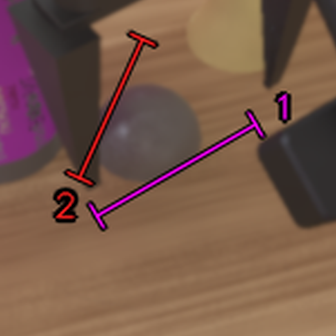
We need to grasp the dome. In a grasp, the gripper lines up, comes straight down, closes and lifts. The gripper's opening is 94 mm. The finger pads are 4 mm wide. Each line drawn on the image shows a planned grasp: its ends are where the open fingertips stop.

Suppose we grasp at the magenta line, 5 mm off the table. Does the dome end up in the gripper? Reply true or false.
false
